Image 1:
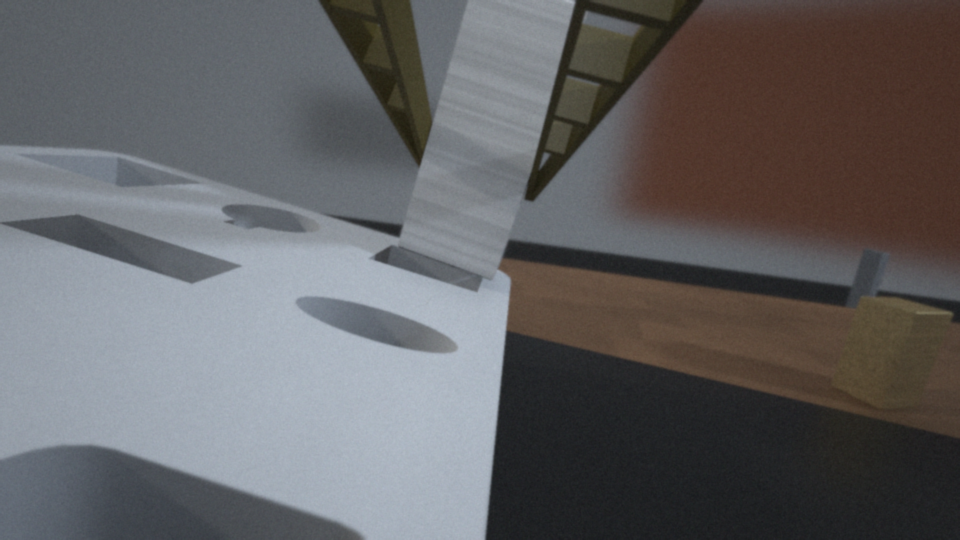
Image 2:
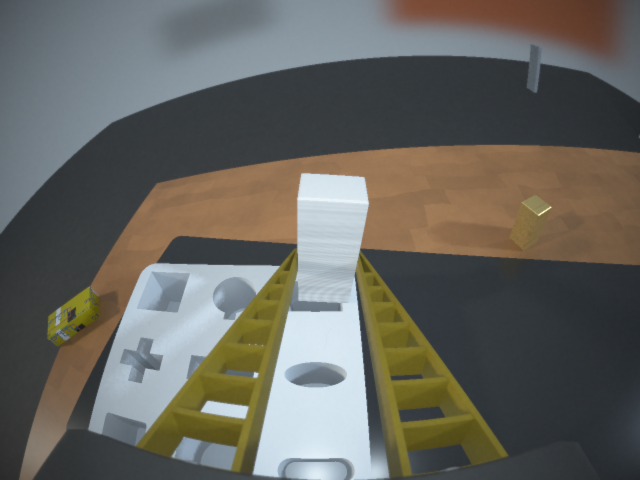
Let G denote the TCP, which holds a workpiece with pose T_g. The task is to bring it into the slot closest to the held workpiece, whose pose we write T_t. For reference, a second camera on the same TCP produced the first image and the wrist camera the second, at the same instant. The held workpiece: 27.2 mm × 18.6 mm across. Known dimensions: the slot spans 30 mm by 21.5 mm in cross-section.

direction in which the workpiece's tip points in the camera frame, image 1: [-0.31, 0.92, 0.24]
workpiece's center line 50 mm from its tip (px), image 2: (330,221)

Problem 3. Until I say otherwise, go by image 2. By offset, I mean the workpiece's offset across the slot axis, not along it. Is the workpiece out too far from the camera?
Yes

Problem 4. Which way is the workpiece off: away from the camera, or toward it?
away
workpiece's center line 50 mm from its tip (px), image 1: (508,80)
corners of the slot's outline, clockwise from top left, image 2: (290,280), (340,280), (343,311), (288,311)
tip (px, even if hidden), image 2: (323,289)
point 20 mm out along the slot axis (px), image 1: (449,198)
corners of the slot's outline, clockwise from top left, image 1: (368,258), (391,244), (484,273), (477,292)
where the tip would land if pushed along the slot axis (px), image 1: (447,269)
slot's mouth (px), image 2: (315,295)
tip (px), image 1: (451,258)
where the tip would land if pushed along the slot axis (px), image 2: (323,292)

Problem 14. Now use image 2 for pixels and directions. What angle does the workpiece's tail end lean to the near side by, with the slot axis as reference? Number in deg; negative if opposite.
0
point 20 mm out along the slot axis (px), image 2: (315,273)
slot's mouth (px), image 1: (430,266)
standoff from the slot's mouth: 4 mm

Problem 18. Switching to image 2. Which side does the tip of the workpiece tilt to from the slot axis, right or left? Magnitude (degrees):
left, 2 deg

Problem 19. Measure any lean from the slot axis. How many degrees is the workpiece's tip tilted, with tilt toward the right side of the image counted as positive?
-2°

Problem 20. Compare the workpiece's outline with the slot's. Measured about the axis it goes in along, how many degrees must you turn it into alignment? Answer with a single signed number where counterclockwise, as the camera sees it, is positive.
+2 degrees
